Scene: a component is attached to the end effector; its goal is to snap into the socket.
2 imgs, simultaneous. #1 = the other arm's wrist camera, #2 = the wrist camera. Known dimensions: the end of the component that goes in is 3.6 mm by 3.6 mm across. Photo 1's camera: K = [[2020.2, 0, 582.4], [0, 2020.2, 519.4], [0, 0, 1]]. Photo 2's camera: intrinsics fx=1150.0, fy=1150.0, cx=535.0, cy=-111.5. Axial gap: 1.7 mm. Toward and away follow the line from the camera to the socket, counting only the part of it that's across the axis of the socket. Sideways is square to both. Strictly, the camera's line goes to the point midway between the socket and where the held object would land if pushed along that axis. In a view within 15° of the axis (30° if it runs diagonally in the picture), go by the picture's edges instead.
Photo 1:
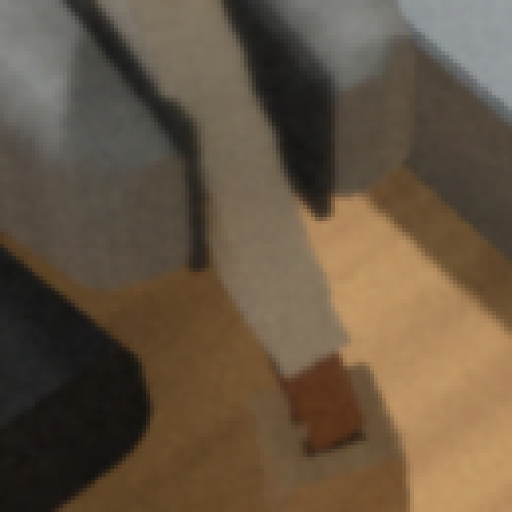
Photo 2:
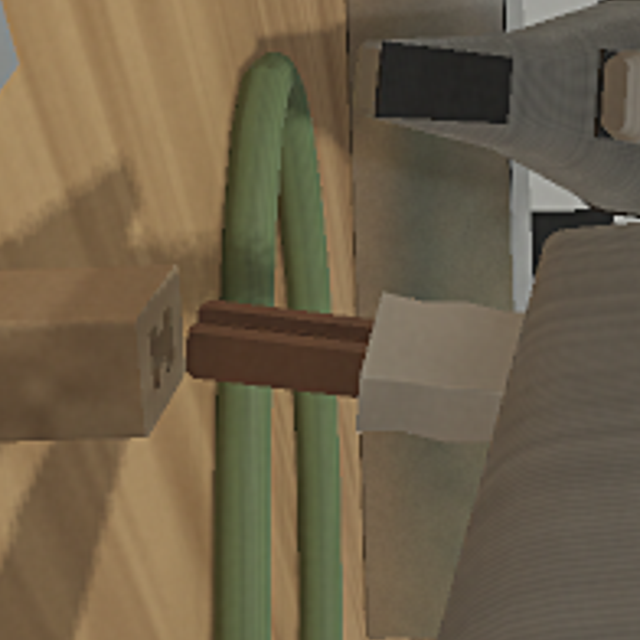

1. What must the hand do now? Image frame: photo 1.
Swing the component's tail end 9° to the right, pivoting on its leading end. Twist it 9° clockwise, as seen from its tail end. Shift the component 1 mm away from the viewer. Then guide it straight in.
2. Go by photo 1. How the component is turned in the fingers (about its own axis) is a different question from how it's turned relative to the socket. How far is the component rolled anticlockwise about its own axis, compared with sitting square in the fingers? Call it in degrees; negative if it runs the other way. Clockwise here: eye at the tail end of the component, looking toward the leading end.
-5
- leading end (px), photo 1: (330, 422)
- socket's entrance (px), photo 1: (326, 425)
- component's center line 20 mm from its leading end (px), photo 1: (248, 221)
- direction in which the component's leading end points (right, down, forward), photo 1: [0.12, 0.51, 0.85]
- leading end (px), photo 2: (193, 337)
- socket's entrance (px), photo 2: (162, 347)
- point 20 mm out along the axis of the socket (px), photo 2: (461, 338)
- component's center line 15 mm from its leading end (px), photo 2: (413, 363)
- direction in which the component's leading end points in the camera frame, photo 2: [-0.99, -0.12, 0.00]
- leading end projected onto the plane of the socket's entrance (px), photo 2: (168, 338)
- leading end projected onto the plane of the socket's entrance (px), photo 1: (332, 438)
